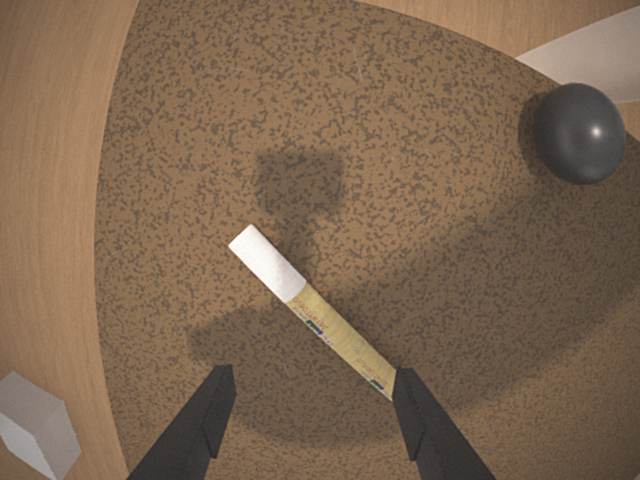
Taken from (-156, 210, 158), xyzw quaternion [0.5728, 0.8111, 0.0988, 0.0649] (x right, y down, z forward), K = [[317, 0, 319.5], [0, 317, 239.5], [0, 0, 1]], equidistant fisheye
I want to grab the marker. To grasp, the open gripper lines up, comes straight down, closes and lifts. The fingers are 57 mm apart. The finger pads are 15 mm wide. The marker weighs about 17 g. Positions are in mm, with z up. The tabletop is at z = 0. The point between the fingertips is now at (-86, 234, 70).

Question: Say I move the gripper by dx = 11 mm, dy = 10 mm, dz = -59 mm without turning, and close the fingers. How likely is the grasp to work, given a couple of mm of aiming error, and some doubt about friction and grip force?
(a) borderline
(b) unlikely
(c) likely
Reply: a
